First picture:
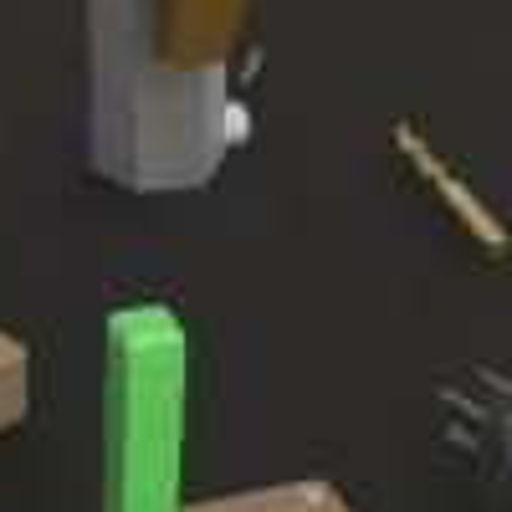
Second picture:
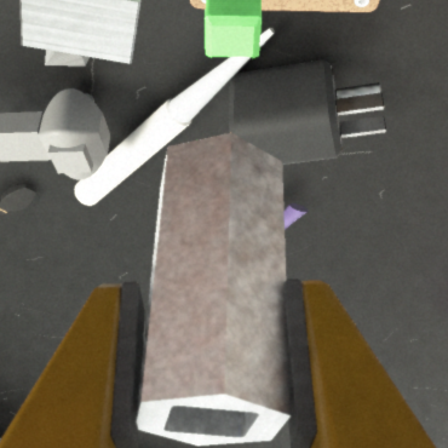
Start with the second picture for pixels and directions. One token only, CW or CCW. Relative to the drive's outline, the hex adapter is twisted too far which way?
CW

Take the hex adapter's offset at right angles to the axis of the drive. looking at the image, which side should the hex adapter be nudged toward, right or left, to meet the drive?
right

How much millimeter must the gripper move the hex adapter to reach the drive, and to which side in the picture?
1.4 mm to the right

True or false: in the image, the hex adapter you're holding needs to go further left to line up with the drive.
False

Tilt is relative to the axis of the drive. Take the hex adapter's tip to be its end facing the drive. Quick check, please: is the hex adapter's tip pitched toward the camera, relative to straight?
No

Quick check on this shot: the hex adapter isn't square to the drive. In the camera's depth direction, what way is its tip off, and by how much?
Away from the camera, 2°
